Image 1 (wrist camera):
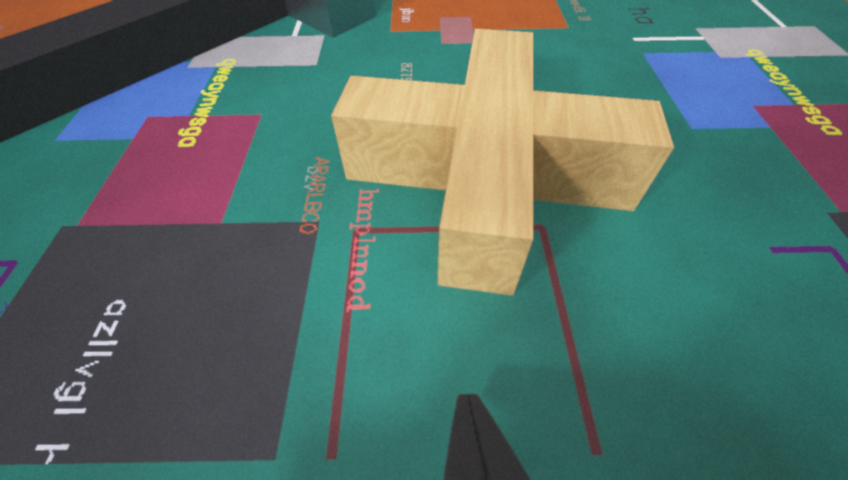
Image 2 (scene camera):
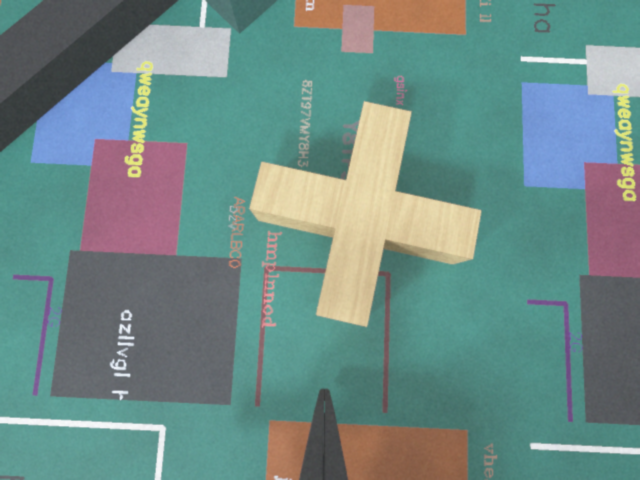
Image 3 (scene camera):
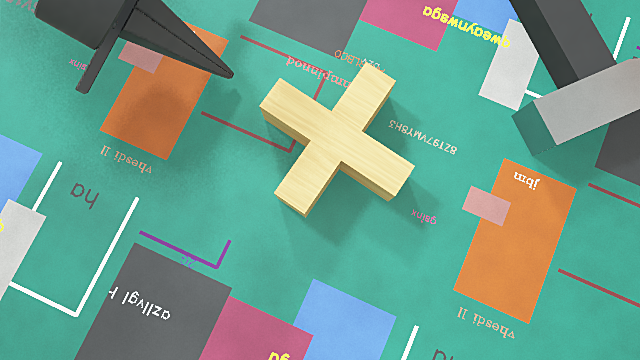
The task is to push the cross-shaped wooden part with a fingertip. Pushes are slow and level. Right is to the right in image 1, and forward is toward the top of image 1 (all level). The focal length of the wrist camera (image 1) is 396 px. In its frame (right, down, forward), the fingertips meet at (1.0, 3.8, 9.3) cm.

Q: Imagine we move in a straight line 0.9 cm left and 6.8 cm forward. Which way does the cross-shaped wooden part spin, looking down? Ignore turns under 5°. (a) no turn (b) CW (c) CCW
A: b
